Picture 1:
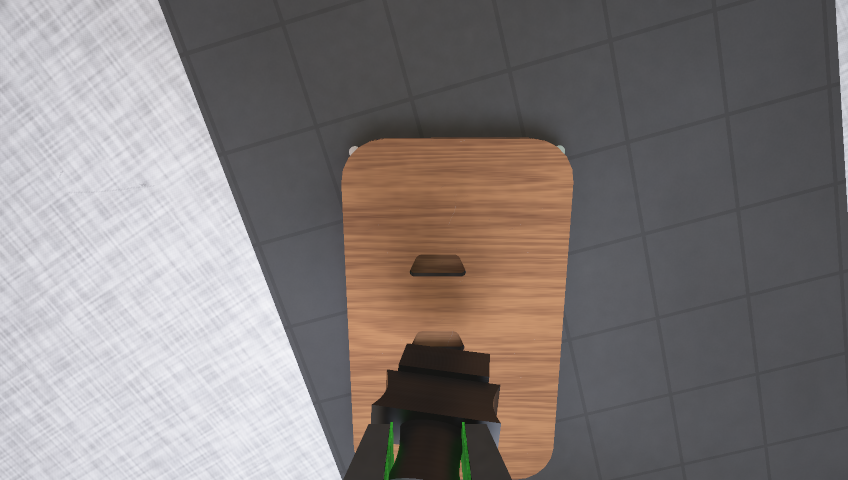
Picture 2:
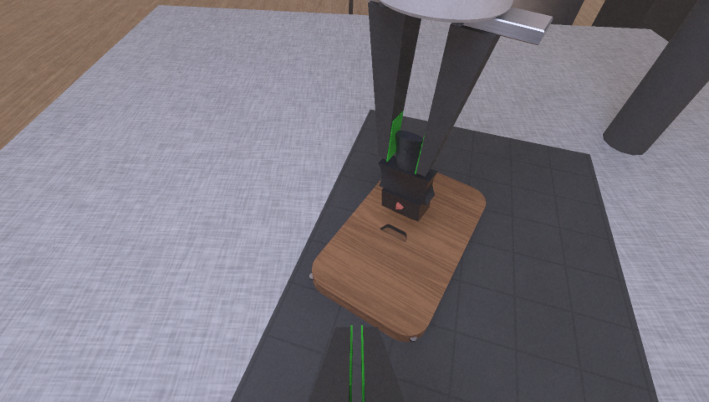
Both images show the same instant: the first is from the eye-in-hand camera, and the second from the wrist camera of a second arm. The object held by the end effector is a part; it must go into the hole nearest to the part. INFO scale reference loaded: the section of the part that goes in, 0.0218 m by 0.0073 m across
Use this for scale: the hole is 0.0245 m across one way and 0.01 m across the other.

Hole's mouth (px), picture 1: x=437, y=341
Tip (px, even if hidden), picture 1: x=447, y=360
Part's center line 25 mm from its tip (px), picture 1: x=441, y=394
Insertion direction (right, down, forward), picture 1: [0.01, -0.26, 0.97]
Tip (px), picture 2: x=405, y=212
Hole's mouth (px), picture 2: x=394, y=232
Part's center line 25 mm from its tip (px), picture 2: x=406, y=189
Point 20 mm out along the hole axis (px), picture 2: x=398, y=217
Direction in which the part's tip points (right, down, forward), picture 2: [0.07, 0.72, 0.69]
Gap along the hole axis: 24 mm
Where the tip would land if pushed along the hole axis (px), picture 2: x=400, y=231
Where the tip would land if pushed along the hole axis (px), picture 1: x=445, y=333
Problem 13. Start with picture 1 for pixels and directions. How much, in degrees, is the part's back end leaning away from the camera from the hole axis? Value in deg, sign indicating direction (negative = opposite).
-1
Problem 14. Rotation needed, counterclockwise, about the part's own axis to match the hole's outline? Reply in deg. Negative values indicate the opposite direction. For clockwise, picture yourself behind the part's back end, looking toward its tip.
4
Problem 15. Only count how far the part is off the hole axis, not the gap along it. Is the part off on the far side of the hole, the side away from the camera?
No
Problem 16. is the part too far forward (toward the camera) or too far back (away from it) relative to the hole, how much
too far forward, 3 mm
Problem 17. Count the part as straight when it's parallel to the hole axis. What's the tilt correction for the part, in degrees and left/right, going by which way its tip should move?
8° left
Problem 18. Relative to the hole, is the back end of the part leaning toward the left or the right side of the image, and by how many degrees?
Toward the left side, 8 degrees
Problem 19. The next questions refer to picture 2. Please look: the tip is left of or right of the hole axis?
Right
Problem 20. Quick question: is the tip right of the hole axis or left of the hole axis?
Right
